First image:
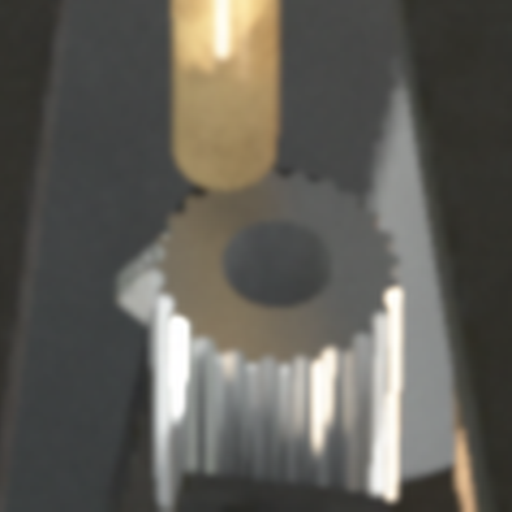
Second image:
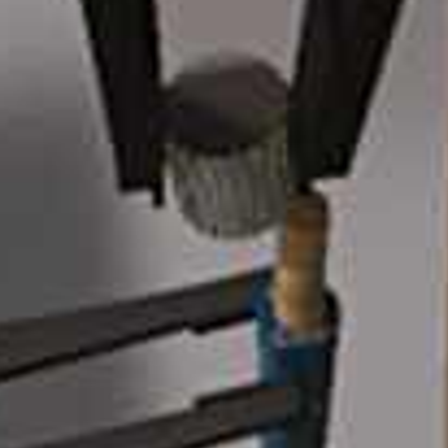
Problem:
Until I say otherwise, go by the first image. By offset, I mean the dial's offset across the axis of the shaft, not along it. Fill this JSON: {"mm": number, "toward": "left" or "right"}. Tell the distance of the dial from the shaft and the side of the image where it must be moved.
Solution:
{"mm": 4, "toward": "left"}
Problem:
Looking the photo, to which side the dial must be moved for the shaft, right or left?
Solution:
Left
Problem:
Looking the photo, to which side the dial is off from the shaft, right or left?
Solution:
Right
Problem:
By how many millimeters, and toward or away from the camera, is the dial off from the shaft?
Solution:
9 mm toward the camera.
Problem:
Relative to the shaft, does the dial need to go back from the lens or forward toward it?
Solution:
Back from the lens, 9 mm.
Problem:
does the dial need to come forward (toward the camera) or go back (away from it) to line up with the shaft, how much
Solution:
back, 9 mm
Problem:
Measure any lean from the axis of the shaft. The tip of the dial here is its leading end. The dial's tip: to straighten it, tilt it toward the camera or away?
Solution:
Toward, by 5°.
